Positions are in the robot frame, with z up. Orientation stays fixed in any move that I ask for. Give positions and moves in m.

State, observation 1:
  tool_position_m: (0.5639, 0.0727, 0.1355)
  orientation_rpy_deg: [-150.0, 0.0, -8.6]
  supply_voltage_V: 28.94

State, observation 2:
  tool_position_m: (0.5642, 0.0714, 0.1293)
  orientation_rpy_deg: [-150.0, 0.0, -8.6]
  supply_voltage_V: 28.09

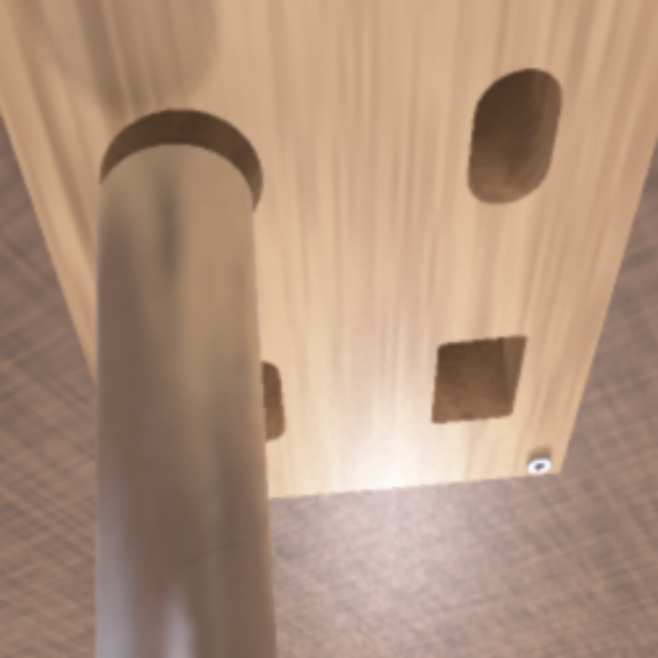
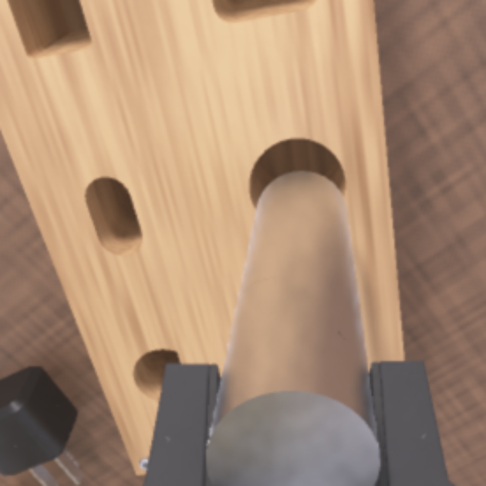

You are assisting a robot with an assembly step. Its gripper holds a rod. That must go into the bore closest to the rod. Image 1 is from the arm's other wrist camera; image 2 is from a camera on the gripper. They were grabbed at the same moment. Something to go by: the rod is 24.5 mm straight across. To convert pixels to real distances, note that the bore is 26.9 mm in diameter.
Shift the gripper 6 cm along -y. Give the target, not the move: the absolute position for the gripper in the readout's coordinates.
(0.5642, 0.0114, 0.1293)
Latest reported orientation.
[-150.0, 0.0, -8.6]
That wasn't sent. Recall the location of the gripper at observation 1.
(0.5639, 0.0727, 0.1355)
